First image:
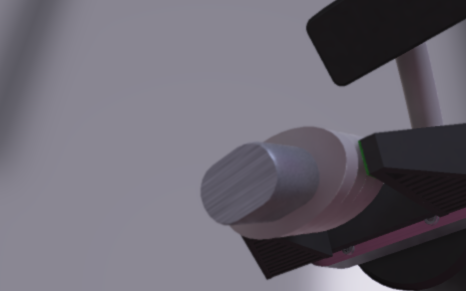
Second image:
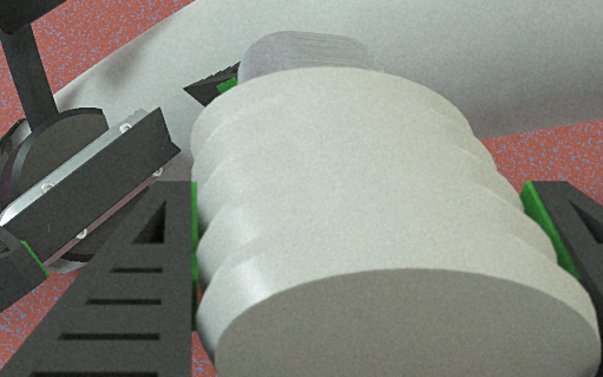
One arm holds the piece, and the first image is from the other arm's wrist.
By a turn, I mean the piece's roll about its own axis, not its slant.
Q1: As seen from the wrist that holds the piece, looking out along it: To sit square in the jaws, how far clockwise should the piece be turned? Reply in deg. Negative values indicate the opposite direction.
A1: -7
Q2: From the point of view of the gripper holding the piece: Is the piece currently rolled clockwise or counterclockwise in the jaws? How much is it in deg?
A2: clockwise, 7 degrees
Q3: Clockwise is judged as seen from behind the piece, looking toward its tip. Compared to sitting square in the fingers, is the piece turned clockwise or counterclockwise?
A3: clockwise
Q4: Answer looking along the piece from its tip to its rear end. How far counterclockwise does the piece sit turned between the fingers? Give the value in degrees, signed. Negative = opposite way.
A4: 7
